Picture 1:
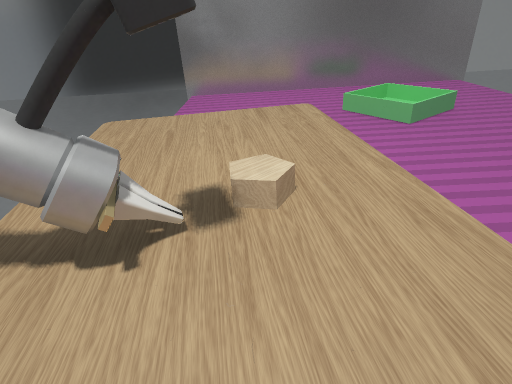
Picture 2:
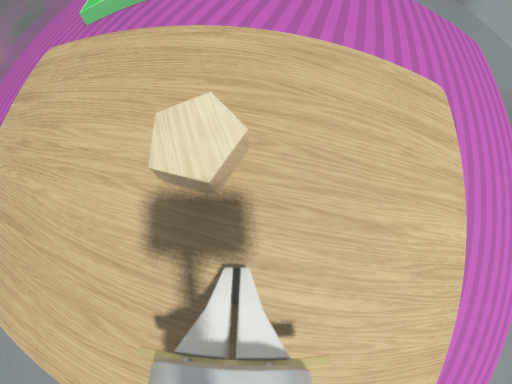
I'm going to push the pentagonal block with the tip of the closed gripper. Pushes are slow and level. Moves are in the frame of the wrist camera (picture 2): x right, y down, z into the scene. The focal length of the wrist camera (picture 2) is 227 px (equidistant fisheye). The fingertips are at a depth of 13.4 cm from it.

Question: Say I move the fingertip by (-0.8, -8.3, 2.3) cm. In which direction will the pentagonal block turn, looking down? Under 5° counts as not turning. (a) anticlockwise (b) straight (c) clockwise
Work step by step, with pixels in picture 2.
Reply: The push goes from (237, 269) to (228, 141).
In picture 2, it goes mostly up.
The center of mass is at (197, 144).
The push's line passes right of the center of mass.
Pushing up, right of the center of mass, turns it counterclockwise.
Answer: a
